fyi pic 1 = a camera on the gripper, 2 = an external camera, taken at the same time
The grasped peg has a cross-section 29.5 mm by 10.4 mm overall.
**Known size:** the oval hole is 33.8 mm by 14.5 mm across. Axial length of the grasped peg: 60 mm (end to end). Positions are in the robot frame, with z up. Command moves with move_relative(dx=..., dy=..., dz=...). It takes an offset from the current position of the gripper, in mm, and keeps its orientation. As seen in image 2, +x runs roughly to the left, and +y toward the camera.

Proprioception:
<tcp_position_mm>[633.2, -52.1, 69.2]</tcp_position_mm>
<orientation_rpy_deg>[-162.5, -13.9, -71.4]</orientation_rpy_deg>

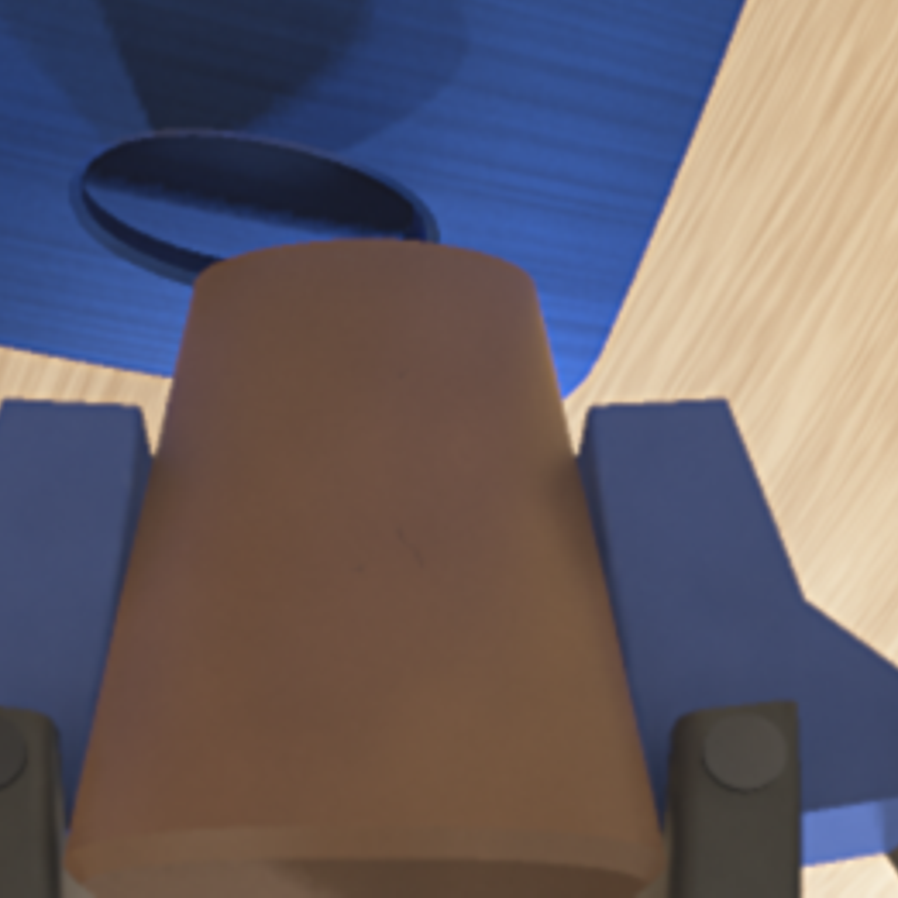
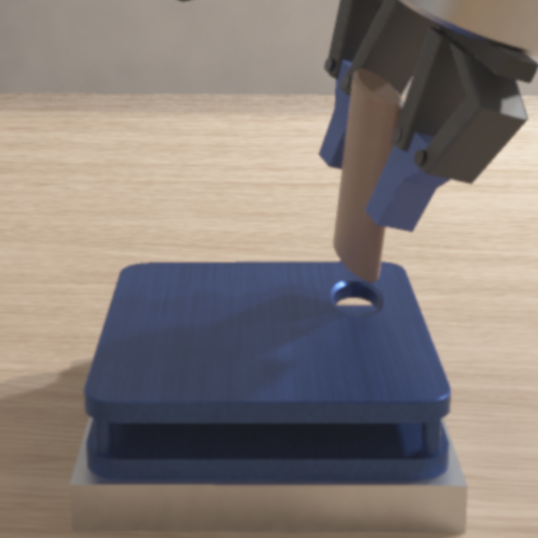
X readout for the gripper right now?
633.2 mm
